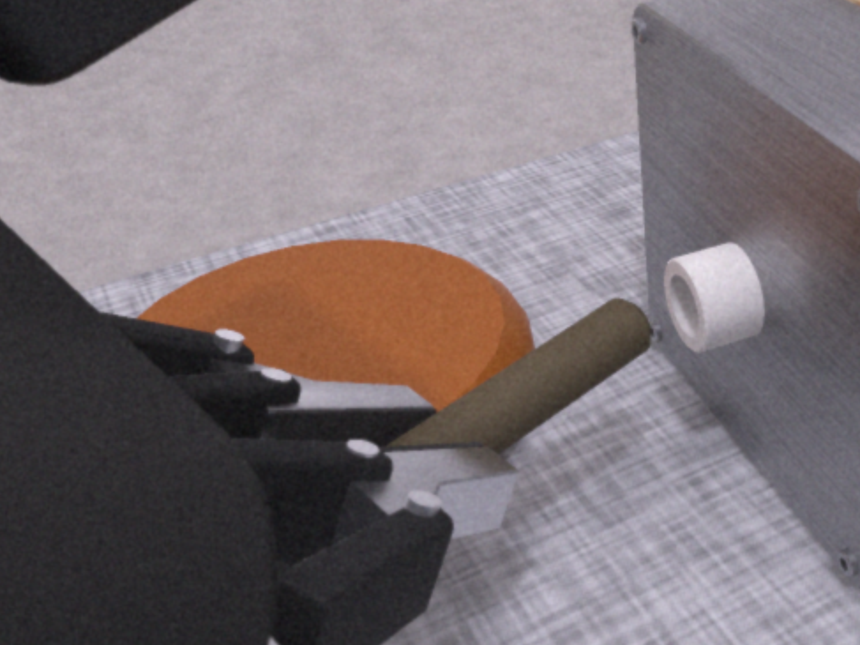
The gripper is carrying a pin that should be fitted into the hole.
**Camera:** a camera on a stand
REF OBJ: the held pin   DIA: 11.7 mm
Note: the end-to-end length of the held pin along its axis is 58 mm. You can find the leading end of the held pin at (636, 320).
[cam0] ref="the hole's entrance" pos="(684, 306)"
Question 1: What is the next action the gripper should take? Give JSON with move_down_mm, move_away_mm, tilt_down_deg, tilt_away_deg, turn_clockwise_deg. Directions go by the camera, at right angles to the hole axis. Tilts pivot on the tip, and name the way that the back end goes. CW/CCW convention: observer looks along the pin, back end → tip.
{"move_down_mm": 0.0, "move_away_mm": 0.1, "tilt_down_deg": -15, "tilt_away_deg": 13, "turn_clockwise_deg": 0}

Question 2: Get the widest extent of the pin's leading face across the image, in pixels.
41

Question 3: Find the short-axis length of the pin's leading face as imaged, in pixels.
20

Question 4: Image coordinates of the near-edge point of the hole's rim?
(695, 302)

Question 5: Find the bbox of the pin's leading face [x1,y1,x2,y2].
[622, 301, 650, 338]

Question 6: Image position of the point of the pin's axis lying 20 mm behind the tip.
(555, 374)

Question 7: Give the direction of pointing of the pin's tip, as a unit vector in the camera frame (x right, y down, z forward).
[0.70, -0.47, 0.53]

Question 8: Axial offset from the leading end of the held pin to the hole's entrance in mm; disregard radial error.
10 mm

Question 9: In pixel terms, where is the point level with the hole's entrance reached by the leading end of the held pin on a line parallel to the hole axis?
(684, 306)

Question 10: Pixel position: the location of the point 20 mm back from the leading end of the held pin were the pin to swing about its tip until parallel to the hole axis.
(535, 349)
